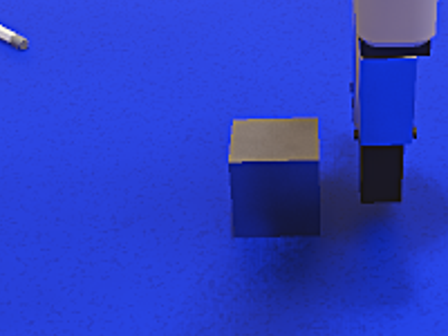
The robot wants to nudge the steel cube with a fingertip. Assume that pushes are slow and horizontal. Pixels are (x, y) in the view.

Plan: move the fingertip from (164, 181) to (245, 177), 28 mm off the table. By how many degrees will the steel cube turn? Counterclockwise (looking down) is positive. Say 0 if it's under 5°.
13
